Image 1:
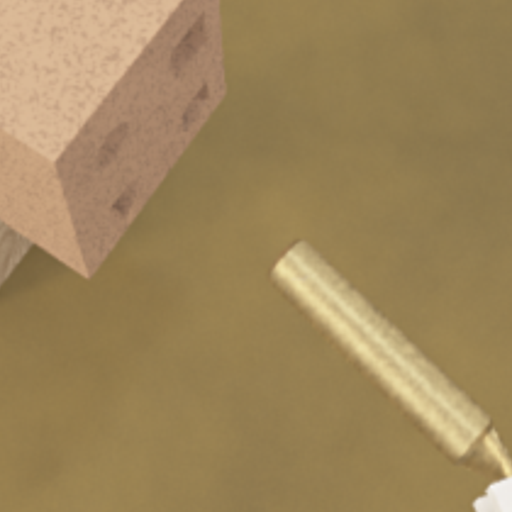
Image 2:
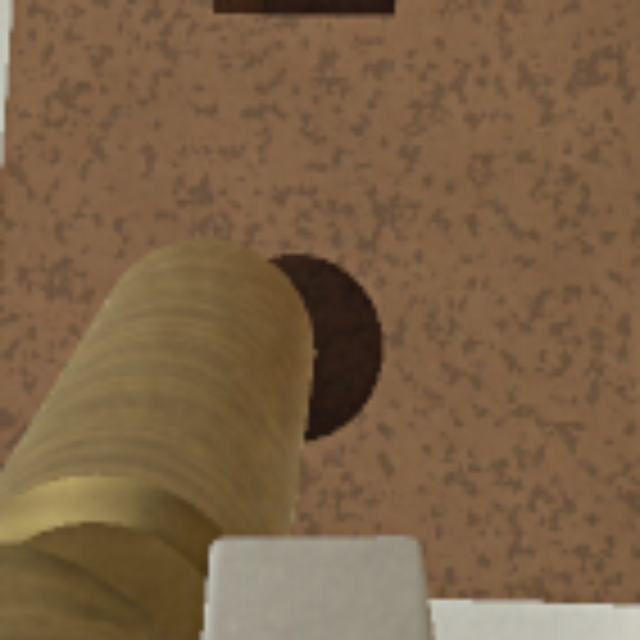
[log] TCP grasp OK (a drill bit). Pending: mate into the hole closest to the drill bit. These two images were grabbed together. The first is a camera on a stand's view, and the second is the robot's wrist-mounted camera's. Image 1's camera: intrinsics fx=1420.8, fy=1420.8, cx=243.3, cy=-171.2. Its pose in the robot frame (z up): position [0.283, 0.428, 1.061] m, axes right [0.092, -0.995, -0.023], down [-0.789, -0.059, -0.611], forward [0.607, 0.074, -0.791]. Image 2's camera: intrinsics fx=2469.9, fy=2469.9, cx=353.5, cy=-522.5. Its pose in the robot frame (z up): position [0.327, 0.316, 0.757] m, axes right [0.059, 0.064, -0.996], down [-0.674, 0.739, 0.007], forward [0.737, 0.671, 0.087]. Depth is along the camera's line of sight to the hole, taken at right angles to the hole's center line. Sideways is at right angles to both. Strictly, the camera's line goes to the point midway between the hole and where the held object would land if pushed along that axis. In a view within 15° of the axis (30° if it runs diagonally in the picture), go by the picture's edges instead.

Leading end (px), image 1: (282, 256)
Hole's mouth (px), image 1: (111, 147)
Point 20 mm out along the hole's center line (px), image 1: (187, 195)
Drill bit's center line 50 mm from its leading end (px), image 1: (471, 439)
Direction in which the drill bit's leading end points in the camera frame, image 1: [-0.71, -0.59, 0.38]
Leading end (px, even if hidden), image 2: (205, 348)
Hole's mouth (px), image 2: (294, 347)
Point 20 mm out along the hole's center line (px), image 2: (260, 346)
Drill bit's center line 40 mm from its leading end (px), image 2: (128, 568)
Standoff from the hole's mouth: 44.1 mm
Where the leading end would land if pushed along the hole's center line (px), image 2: (294, 349)
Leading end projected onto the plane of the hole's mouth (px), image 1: (111, 148)
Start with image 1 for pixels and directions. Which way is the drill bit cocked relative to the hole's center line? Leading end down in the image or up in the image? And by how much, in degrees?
Up, 12 degrees
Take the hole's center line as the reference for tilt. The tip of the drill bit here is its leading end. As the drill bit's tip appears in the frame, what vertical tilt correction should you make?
Tip tilted down
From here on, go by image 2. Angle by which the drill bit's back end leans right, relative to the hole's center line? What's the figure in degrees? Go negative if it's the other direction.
4
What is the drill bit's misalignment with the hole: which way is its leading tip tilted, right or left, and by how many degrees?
Left, 4 degrees
